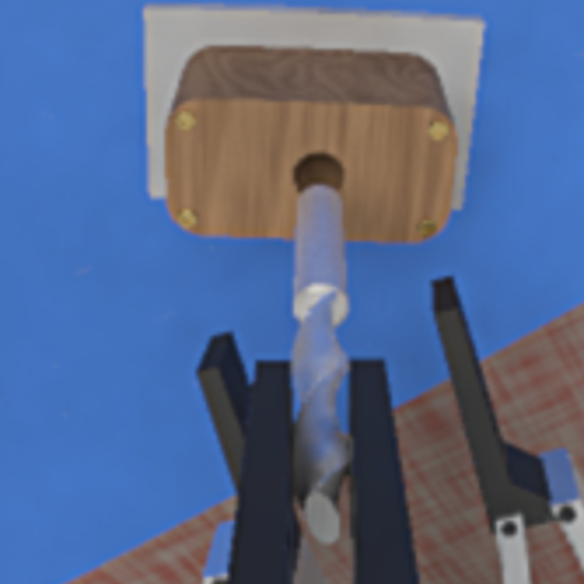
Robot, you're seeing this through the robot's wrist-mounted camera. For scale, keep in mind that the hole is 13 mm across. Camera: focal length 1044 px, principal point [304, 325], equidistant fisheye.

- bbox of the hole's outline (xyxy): [292, 153, 345, 199]

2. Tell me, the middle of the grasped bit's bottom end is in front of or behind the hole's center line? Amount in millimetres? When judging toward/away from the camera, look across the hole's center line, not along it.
0.7 mm in front

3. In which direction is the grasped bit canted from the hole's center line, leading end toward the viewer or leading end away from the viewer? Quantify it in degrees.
3° away

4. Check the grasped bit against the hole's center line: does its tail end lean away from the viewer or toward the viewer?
toward
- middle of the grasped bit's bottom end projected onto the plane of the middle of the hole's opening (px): [319, 174]
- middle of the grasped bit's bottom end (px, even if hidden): [319, 204]
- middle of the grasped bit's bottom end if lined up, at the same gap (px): [319, 206]
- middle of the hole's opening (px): [318, 176]
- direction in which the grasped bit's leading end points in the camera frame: [0.01, -0.53, 0.85]
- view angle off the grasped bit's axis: 25°
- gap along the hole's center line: 16.0 mm
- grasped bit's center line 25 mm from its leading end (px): [320, 253]
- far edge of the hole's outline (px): [319, 199]
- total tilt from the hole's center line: 3°
